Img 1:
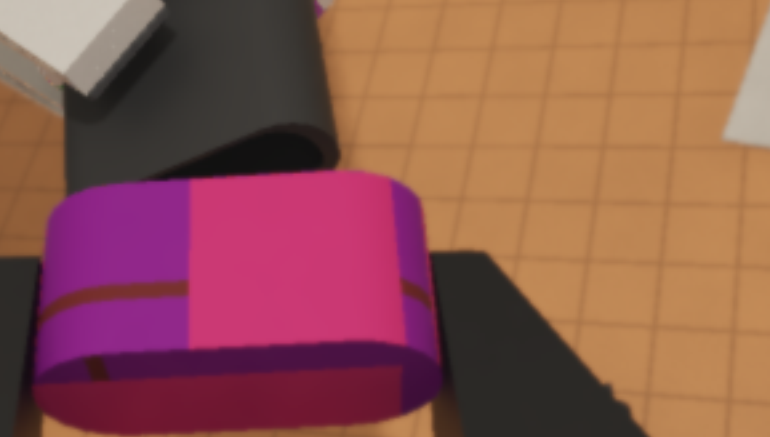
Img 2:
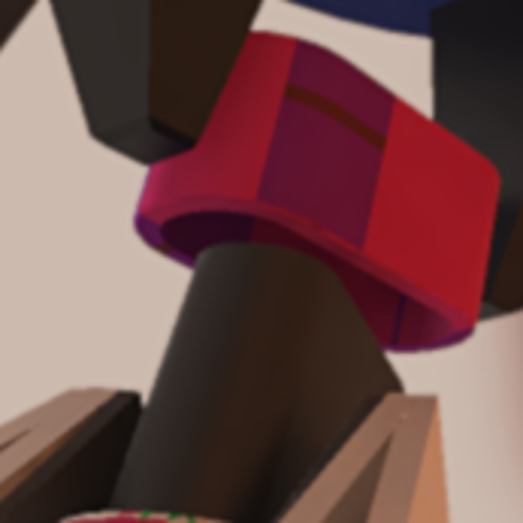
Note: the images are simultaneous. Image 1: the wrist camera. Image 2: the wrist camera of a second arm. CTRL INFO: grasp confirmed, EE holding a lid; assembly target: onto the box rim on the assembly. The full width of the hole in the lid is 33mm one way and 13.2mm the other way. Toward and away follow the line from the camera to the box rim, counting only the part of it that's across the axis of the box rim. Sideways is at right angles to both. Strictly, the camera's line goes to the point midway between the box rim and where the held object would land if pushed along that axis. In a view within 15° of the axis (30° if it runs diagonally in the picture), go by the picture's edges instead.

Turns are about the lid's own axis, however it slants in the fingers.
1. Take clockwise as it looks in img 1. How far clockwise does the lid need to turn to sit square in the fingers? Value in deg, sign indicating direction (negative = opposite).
5

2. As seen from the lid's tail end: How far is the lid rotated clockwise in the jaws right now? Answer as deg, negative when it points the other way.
-5
